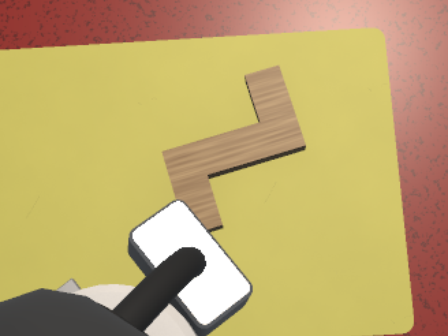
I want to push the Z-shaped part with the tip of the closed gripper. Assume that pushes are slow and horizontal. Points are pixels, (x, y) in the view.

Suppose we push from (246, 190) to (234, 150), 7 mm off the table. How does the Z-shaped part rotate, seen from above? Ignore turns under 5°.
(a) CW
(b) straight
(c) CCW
b
